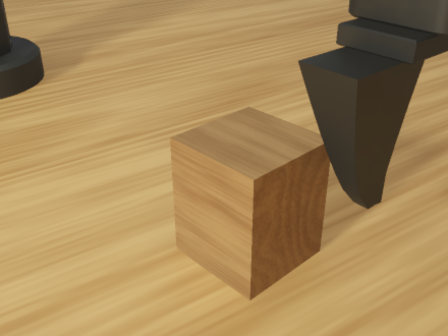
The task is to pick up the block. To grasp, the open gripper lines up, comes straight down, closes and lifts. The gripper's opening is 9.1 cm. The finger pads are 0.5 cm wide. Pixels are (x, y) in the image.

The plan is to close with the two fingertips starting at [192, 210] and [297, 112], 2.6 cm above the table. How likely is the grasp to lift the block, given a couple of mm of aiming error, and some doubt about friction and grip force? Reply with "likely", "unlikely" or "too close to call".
too close to call
